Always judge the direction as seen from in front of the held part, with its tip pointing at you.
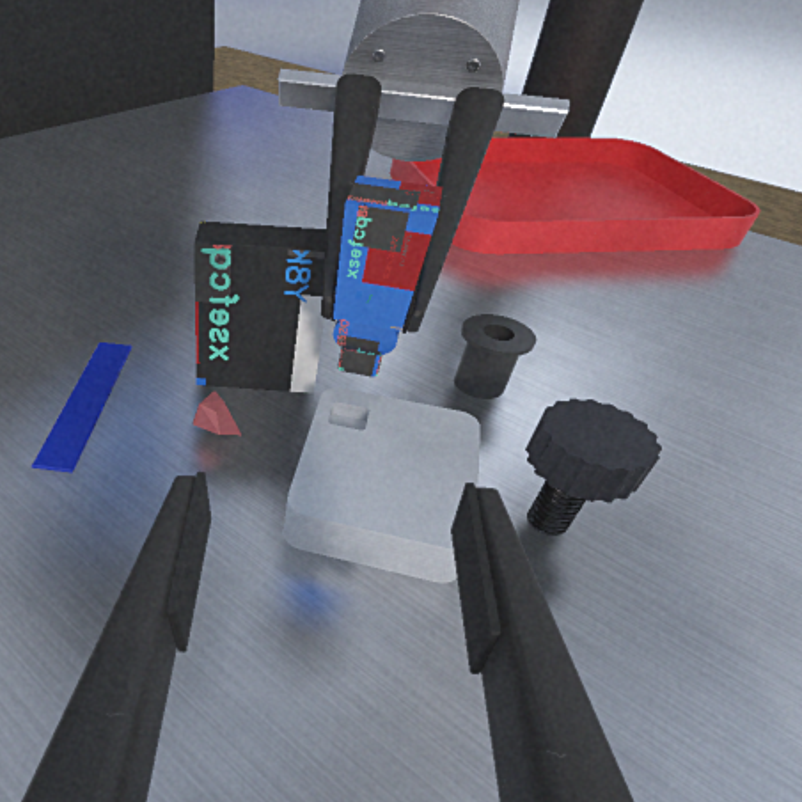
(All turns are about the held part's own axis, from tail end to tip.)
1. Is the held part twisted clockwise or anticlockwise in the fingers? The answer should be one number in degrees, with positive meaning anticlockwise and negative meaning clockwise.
2
